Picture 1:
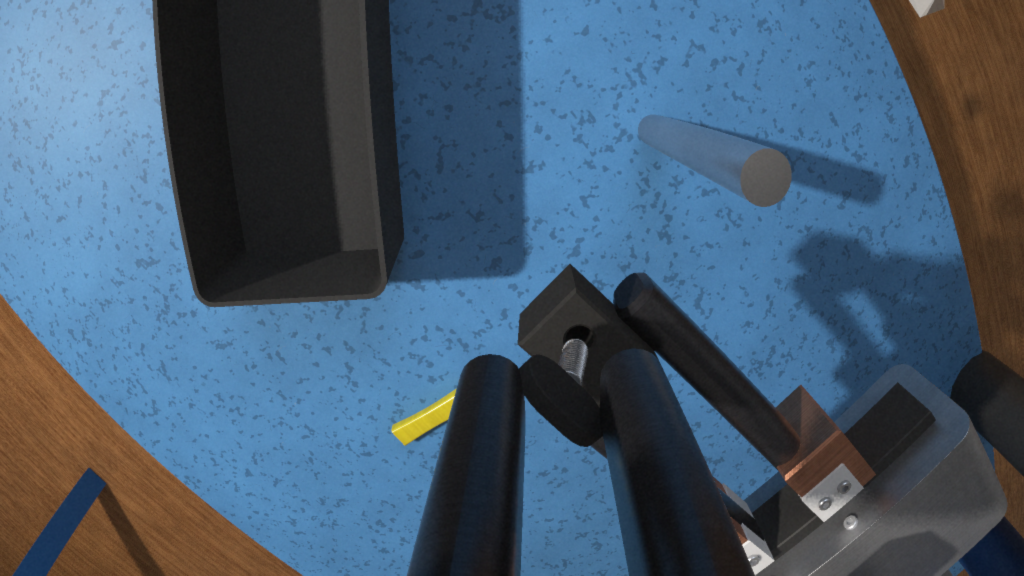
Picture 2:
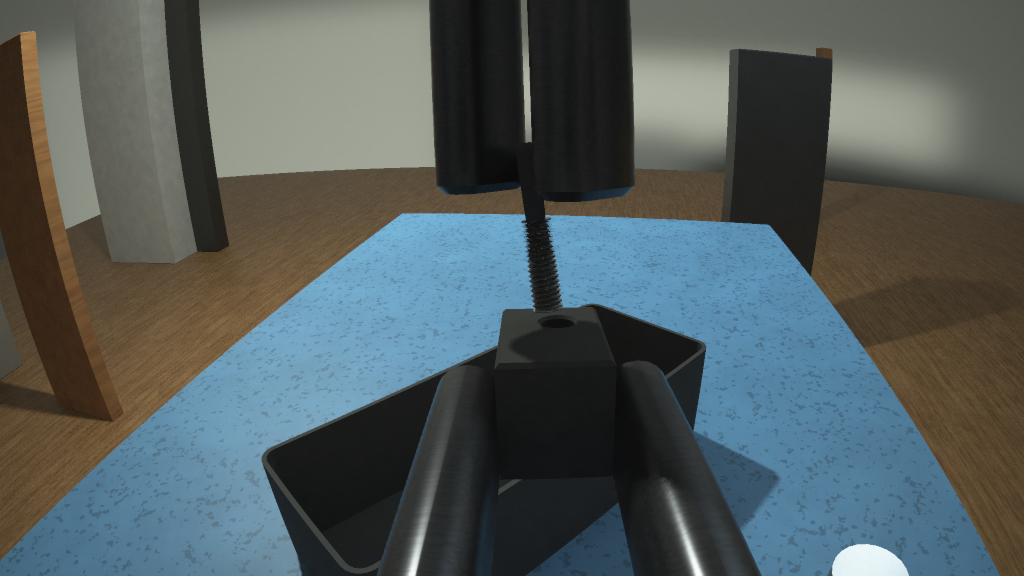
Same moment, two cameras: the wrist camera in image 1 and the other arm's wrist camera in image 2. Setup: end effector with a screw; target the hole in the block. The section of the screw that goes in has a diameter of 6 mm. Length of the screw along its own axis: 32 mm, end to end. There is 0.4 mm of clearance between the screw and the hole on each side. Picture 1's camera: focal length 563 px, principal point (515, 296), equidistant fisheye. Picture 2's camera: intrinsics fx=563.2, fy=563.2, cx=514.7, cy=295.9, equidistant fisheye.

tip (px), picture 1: (575, 350)
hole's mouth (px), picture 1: (579, 339)
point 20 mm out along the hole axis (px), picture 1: (586, 377)
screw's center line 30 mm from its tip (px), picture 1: (559, 413)
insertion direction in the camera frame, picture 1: [0.03, -0.31, 0.95]
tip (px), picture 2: (548, 309)
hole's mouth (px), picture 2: (558, 321)
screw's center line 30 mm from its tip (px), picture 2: (526, 154)
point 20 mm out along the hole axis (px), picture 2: (556, 219)
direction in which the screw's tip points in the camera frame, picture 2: [0.14, 0.98, 0.15]
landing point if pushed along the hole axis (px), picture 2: (548, 322)
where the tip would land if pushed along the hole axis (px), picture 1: (575, 345)

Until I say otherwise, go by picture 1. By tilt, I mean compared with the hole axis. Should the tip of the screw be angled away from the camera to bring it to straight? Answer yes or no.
no

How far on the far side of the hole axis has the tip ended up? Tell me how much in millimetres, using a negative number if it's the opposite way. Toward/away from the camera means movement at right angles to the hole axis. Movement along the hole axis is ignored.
1.3

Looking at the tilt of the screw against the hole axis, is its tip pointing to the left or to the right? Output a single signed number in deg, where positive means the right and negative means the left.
9.2

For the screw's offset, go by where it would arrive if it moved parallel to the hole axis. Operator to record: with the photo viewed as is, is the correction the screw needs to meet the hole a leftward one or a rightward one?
Rightward

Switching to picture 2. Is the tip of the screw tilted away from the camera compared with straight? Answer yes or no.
no
